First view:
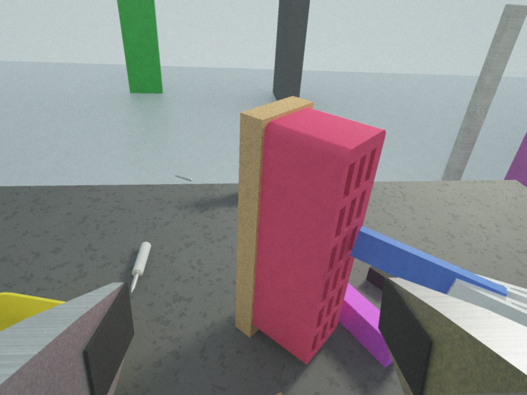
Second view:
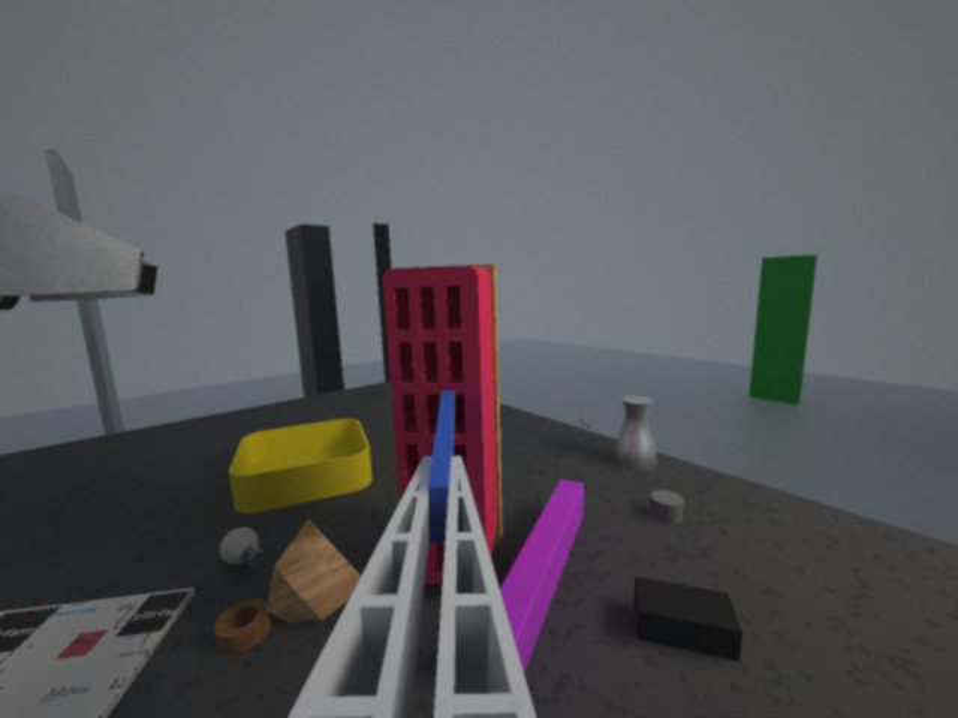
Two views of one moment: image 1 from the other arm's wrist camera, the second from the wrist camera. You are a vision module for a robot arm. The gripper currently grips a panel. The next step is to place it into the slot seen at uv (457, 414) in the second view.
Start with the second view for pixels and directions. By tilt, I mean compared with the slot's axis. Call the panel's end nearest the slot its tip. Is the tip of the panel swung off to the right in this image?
No.
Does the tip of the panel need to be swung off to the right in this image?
Yes.
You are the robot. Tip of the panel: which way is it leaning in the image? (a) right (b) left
b
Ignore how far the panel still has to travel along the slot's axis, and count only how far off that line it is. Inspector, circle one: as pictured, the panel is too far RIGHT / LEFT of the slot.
Left
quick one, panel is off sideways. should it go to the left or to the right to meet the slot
to the right
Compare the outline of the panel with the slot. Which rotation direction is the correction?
Counterclockwise
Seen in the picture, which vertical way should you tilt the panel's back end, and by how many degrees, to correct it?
Up, 5°
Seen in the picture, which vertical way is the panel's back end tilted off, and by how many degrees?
Down, 5°
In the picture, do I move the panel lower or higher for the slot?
Move it lower in the picture.
